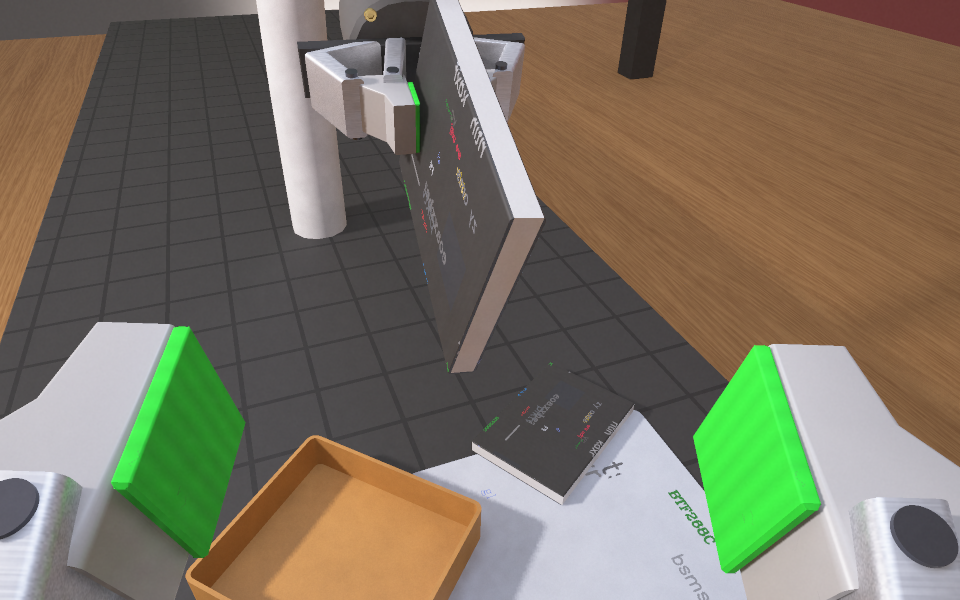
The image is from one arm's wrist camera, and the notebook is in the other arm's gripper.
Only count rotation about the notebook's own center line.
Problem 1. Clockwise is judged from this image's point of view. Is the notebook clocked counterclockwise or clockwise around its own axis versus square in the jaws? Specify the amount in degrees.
9° clockwise
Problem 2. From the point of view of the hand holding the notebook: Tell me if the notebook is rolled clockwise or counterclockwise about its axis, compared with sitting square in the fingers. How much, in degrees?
9° counterclockwise
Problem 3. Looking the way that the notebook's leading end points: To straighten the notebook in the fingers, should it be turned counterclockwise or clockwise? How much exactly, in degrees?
9° clockwise
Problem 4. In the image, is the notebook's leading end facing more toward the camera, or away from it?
toward
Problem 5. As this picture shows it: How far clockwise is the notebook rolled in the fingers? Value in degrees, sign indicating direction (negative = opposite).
+9
